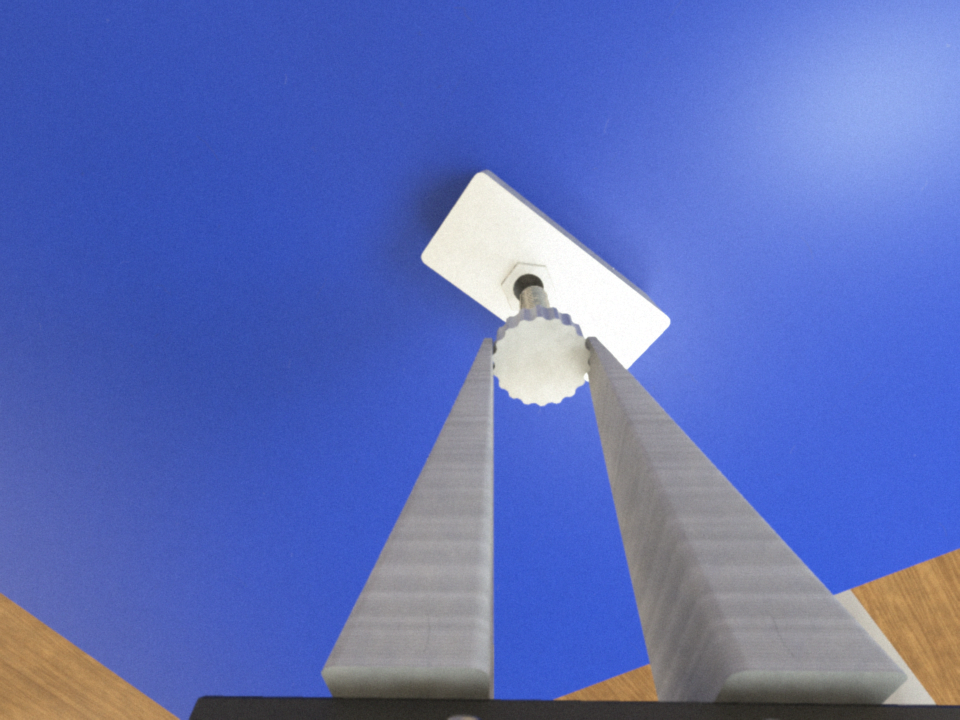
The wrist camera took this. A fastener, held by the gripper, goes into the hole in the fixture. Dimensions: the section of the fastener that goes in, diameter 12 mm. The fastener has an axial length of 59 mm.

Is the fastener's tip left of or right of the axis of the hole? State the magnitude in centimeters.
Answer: right, 0.17 cm
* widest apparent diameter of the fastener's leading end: 29 px
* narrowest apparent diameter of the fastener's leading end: 27 px
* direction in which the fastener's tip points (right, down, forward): [0.07, -0.43, 0.90]
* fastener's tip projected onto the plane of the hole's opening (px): (533, 294)

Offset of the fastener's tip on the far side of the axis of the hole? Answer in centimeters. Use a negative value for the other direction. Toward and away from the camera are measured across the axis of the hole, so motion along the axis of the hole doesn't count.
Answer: 0.28

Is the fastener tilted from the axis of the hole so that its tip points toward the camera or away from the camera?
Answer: toward
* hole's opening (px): (528, 288)
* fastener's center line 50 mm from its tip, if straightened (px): (539, 345)
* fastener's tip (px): (533, 299)
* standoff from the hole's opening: 0.66 cm
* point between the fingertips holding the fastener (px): (538, 347)
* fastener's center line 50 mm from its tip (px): (539, 350)
